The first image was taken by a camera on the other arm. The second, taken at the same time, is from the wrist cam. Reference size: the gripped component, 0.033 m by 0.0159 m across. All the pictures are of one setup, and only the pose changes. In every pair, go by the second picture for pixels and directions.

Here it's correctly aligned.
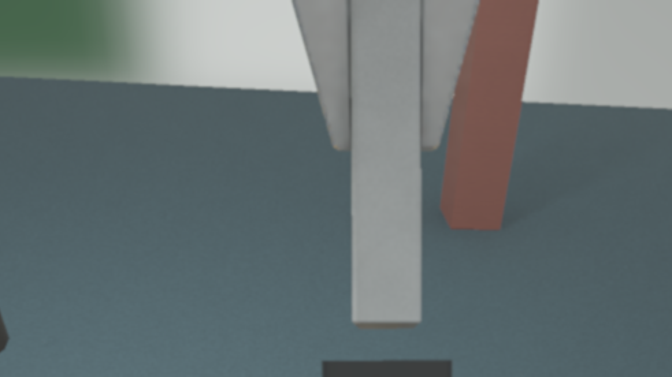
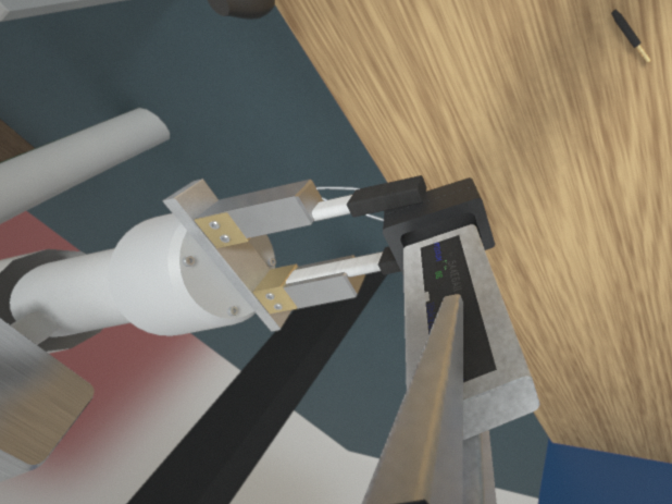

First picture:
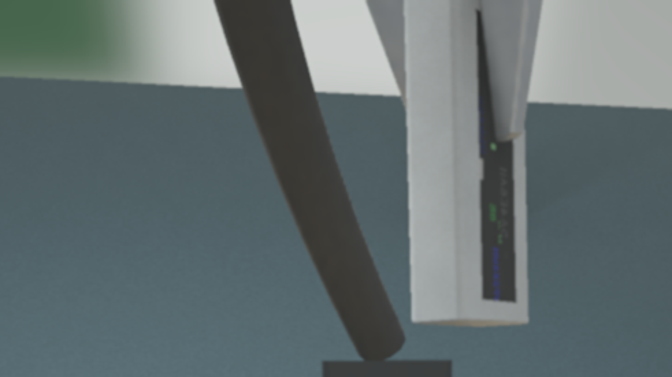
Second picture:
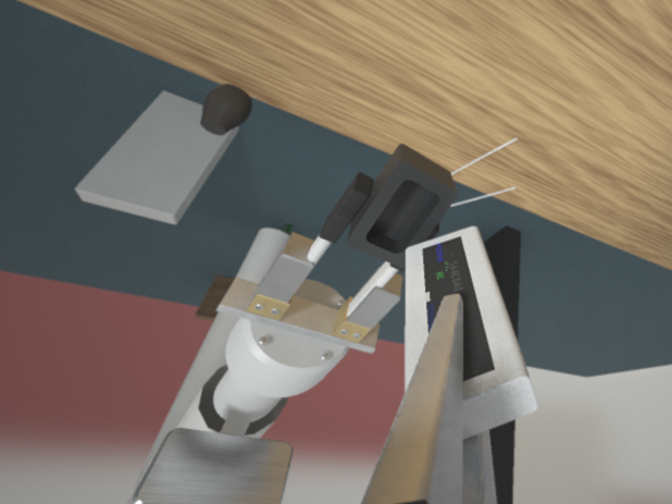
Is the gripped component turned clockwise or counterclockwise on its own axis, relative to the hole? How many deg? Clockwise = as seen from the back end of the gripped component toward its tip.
Clockwise, 39°
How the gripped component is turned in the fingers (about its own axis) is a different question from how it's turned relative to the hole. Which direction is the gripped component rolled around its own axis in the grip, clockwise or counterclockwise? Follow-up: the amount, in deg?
0°
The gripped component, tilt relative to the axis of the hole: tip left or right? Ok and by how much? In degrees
Right, 1°
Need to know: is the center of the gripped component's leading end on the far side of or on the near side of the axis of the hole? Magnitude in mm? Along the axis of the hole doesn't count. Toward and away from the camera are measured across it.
Far side, 13.8 mm
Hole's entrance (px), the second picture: [402, 218]

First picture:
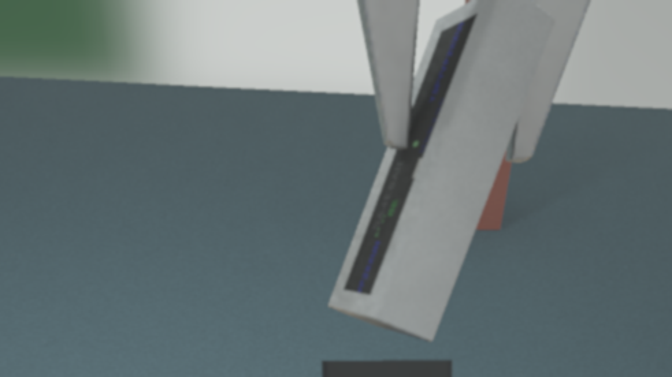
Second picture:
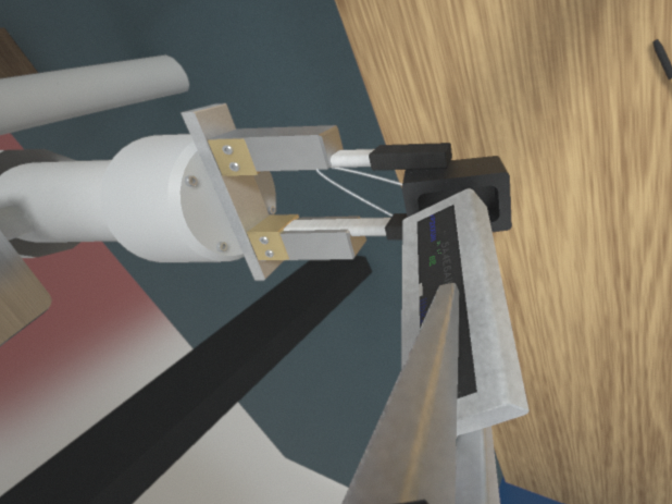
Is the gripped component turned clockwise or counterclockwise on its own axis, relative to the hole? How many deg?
Counterclockwise, 27°
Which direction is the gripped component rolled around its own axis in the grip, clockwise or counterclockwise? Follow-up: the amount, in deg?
Counterclockwise, 15°
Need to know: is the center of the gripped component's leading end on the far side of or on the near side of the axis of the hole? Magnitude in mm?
Near side, 2.4 mm
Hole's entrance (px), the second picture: [460, 208]

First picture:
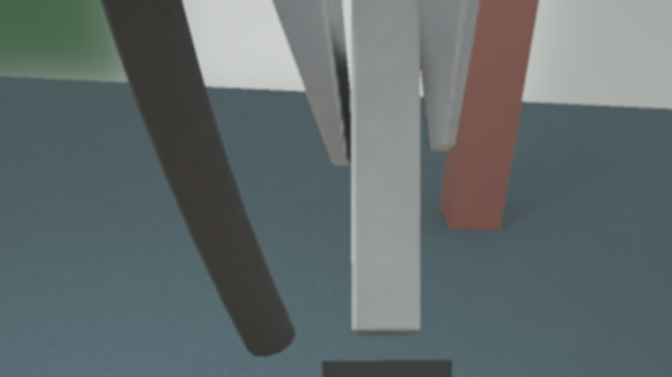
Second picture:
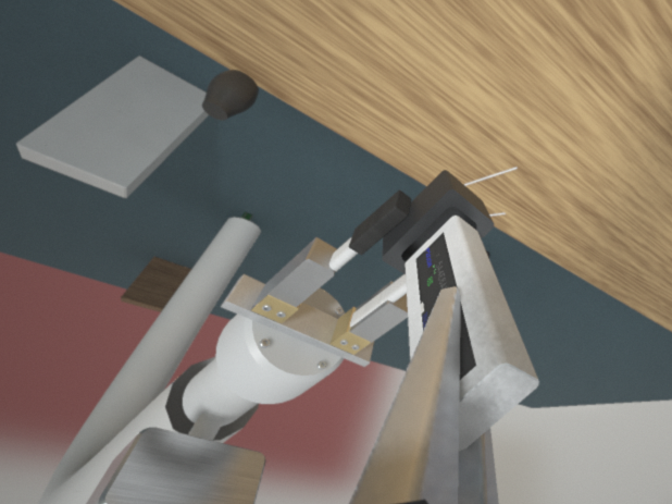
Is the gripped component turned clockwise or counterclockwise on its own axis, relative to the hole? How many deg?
0°
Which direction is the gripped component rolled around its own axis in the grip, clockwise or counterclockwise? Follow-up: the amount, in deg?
Counterclockwise, 29°
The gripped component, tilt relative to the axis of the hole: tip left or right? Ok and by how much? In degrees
0°
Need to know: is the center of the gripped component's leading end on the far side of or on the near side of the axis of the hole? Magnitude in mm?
Near side, 0.4 mm
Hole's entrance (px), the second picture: [439, 241]

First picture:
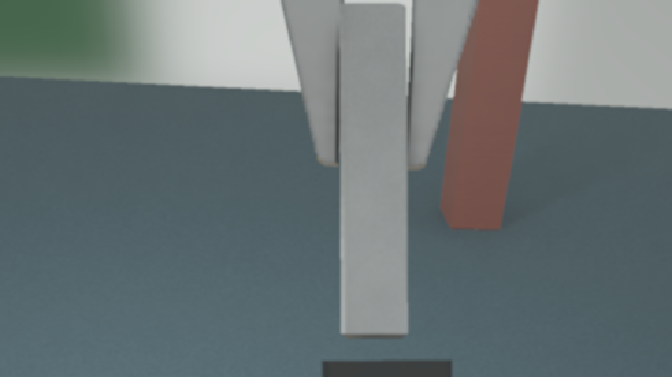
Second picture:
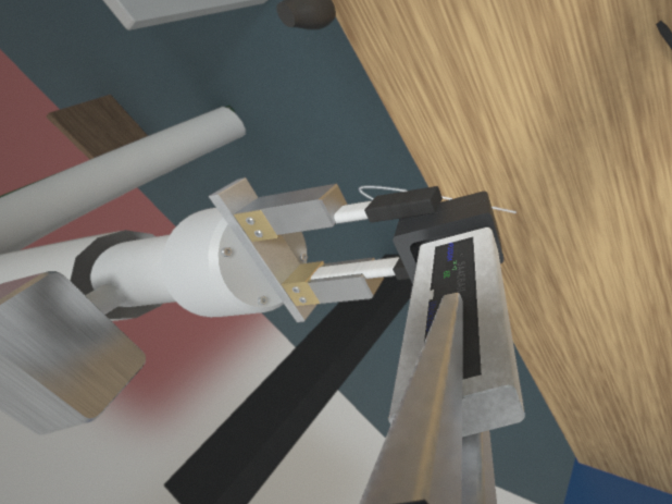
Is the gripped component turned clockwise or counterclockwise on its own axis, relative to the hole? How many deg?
0°
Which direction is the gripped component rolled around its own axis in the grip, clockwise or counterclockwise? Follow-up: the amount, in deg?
Counterclockwise, 1°
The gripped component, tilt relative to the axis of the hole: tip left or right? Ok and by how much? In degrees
0°
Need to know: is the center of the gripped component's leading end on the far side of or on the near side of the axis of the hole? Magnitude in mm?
Near side, 4.5 mm
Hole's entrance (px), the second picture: [450, 250]
